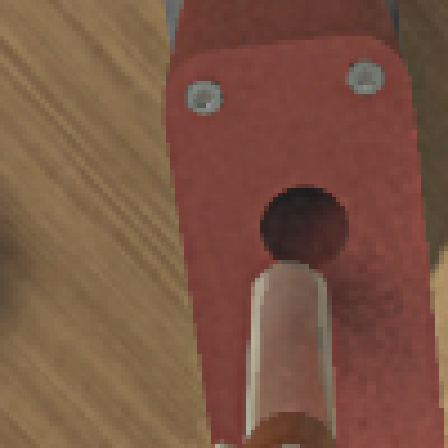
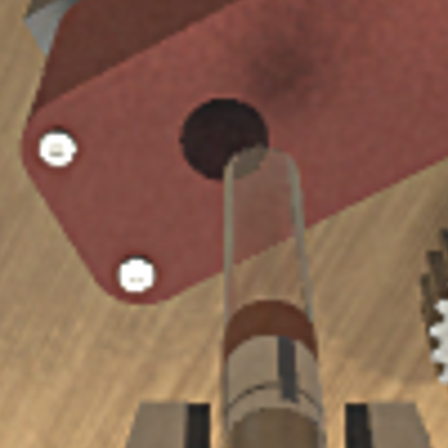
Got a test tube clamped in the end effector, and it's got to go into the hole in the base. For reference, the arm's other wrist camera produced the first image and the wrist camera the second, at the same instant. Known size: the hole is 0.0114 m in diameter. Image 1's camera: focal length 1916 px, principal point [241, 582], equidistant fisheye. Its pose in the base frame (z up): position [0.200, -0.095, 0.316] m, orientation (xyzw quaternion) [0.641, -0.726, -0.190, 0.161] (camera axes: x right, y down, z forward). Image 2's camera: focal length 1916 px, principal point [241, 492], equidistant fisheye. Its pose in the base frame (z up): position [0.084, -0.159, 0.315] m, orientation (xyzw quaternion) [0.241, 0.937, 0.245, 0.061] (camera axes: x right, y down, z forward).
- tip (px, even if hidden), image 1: [290, 294]
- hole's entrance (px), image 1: [304, 228]
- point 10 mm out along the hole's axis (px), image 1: [306, 253]
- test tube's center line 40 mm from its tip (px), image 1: [290, 429]
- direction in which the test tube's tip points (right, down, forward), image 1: [0.02, -0.48, 0.88]
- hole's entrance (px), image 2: [224, 139]
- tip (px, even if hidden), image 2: [261, 179]
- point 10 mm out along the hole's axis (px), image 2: [224, 166]
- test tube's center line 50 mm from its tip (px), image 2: [270, 360]
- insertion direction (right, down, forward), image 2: [0.00, -0.49, 0.87]
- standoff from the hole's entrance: 13.8 mm
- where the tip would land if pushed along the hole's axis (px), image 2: [260, 142]
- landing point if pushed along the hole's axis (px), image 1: [288, 258]

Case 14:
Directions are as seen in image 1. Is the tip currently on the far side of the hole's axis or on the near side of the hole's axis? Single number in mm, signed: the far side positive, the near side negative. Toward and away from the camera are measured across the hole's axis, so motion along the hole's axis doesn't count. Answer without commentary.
3.9

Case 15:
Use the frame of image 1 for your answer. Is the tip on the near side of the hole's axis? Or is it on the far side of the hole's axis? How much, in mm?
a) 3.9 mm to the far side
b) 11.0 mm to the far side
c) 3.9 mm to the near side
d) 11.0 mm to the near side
a

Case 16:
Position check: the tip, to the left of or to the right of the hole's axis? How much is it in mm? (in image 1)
left, 2.3 mm

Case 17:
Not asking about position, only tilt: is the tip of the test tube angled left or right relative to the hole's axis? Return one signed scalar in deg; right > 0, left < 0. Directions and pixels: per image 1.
0.7
